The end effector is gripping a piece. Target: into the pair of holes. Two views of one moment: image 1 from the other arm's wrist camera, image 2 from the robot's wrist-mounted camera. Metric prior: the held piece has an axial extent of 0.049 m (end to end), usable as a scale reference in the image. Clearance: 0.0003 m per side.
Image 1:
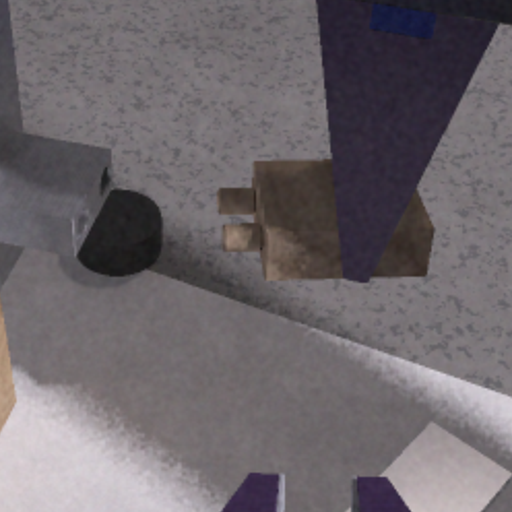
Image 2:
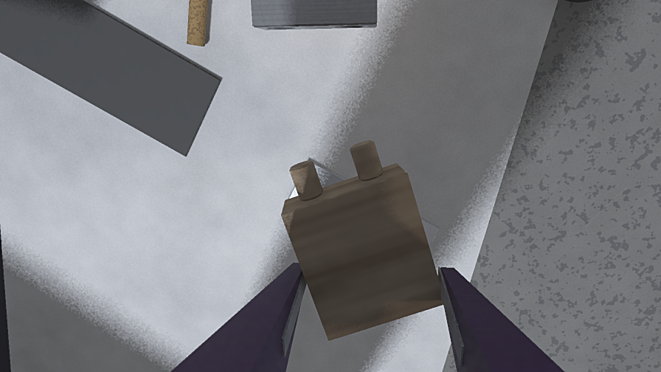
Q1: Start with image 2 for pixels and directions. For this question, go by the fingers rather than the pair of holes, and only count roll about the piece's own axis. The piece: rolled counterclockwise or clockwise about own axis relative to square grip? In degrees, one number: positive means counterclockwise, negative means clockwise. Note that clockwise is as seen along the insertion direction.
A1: -8.2
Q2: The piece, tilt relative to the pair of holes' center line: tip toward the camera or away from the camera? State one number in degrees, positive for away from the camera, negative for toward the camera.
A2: +3.0
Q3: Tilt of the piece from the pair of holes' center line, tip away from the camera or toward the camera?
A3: Away
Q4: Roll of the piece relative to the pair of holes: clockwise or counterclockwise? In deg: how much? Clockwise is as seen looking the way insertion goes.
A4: Clockwise, 8.4°
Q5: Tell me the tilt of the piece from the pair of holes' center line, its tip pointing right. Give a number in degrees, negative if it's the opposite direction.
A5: -17.3
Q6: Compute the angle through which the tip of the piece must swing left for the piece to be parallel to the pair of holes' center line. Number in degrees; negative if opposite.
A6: -17.3
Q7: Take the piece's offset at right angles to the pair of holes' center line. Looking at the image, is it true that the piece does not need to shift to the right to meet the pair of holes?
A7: Yes
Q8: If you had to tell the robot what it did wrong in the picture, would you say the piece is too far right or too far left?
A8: I'd say it's too far right.
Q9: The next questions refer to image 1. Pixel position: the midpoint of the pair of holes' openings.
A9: (94, 202)
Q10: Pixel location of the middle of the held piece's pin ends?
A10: (220, 219)
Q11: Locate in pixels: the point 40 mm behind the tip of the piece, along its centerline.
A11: (378, 215)
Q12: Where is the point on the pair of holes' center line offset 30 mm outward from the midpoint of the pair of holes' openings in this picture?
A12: (209, 224)
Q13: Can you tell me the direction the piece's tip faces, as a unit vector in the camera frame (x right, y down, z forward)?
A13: [-1.00, 0.03, -0.06]
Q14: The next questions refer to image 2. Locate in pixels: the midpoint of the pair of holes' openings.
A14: (317, 27)
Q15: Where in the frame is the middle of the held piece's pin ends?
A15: (330, 154)
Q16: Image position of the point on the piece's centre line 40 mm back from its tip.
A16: (374, 283)
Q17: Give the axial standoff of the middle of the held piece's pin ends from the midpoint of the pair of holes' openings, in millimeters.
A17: 31.9 mm
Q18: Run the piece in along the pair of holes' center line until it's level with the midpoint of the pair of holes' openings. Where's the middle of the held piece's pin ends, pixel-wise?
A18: (328, 27)
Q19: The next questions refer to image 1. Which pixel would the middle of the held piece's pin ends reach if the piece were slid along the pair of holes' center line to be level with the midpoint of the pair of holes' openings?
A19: (98, 196)
